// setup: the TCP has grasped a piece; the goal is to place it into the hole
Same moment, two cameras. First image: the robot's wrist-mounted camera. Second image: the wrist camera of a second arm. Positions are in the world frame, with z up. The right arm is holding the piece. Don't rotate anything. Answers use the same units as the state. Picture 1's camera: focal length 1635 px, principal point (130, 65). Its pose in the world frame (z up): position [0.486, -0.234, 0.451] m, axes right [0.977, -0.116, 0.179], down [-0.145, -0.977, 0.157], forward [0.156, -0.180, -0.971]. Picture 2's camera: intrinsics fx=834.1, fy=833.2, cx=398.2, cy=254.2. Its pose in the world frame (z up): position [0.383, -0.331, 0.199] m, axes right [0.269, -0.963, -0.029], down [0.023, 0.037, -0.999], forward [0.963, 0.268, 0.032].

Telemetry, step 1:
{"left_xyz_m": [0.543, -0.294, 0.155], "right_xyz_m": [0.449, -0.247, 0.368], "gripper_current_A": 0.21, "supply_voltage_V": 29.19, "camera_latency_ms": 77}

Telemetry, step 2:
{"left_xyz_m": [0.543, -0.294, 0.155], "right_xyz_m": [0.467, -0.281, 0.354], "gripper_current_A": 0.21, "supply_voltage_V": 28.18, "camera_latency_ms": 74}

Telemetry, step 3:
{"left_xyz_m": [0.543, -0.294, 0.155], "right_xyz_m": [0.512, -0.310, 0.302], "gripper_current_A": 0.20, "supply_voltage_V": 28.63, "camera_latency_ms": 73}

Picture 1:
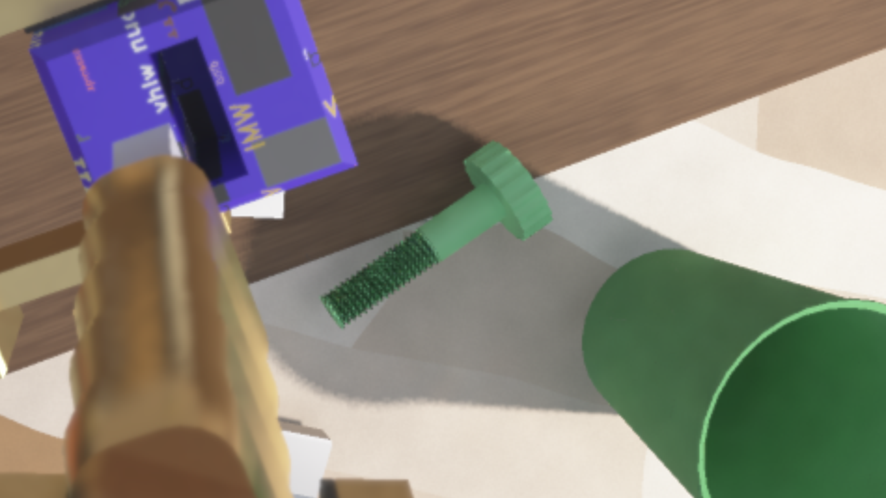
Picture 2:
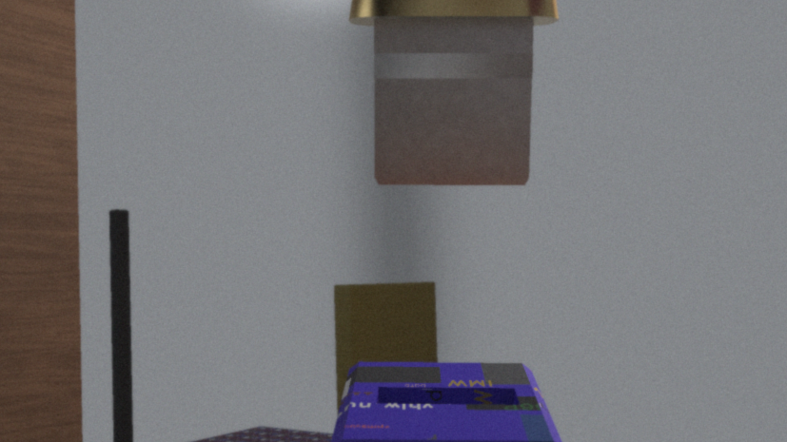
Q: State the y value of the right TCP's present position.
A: -0.310 m
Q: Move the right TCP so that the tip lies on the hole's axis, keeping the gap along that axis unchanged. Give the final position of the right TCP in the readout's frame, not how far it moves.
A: [0.518, -0.309, 0.303]
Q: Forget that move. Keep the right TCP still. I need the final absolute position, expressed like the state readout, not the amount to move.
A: [0.512, -0.310, 0.302]
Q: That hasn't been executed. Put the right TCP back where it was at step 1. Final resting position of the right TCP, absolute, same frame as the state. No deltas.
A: [0.449, -0.247, 0.368]
